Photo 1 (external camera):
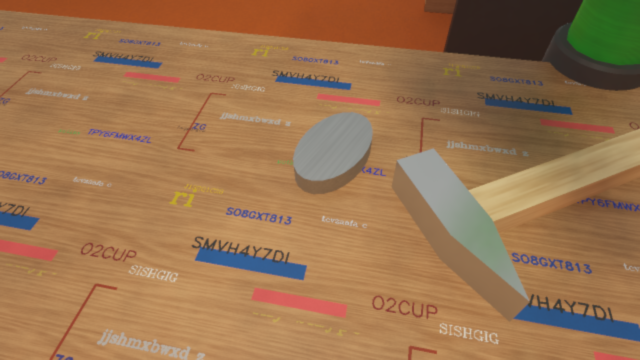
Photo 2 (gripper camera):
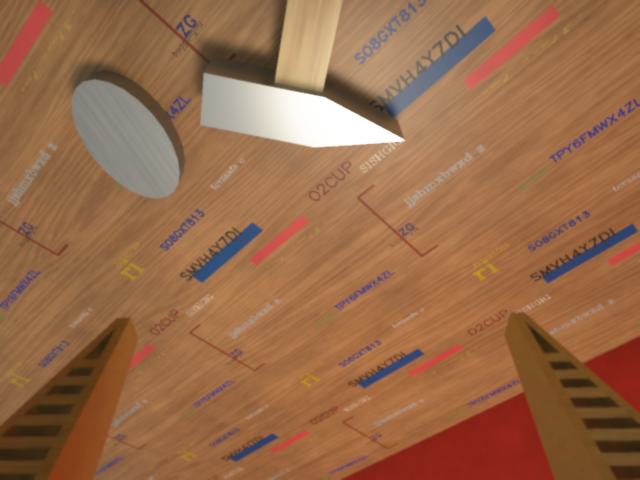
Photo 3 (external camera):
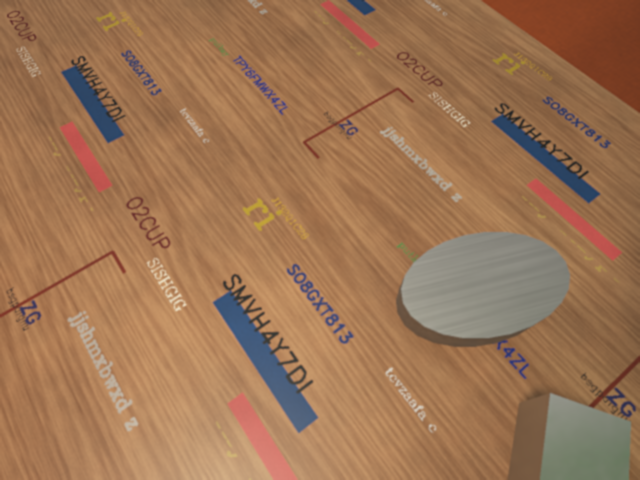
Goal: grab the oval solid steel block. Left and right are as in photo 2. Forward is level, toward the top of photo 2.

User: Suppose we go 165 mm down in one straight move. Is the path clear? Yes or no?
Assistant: No
